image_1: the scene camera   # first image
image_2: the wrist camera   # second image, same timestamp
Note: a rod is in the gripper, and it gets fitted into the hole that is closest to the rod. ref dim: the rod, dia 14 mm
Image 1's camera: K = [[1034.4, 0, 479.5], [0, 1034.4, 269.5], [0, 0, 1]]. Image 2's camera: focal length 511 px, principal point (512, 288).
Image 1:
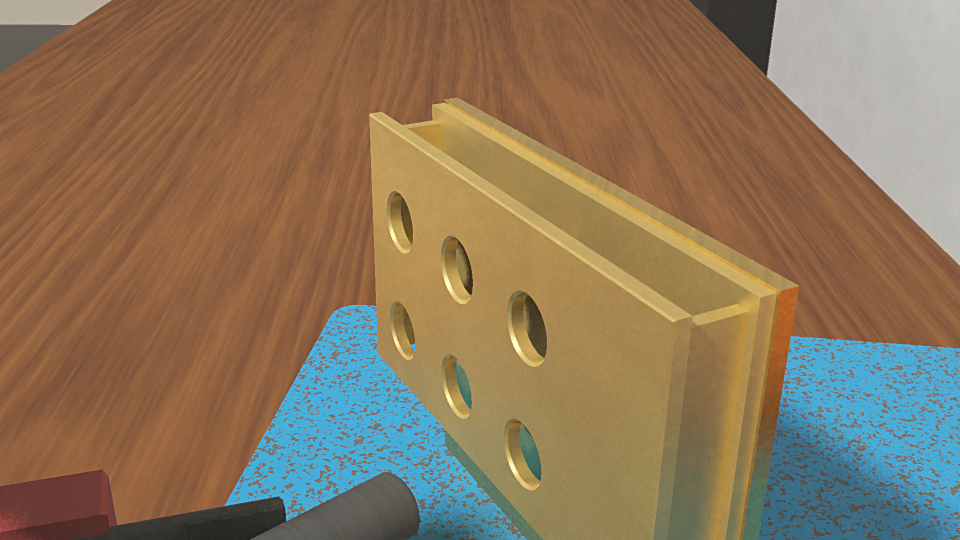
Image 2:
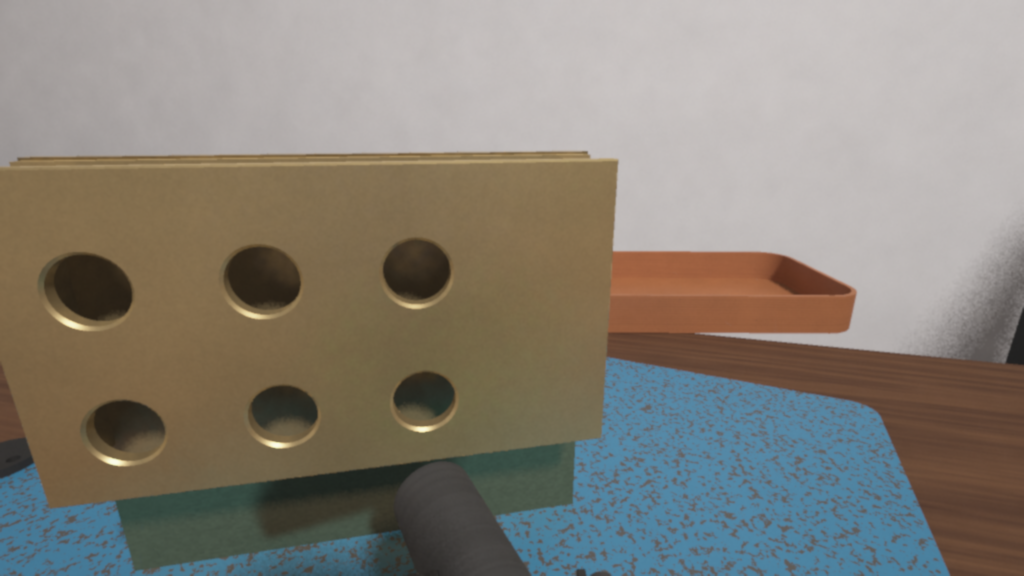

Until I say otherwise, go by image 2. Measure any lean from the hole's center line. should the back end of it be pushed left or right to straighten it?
left

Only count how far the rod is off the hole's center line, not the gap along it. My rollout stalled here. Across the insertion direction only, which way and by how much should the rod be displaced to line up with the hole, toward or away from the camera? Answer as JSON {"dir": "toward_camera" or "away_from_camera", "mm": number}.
{"dir": "toward_camera", "mm": 2.5}

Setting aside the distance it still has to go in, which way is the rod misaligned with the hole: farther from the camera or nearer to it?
Farther
